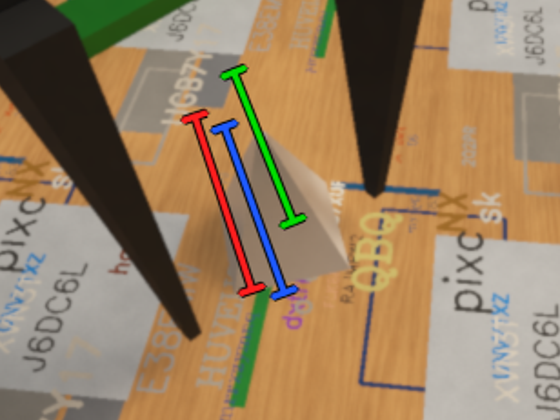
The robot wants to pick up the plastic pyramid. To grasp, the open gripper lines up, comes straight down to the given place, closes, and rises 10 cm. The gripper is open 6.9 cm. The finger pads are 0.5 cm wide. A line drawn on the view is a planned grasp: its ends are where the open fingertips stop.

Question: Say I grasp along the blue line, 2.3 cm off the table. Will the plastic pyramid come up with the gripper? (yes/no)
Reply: yes
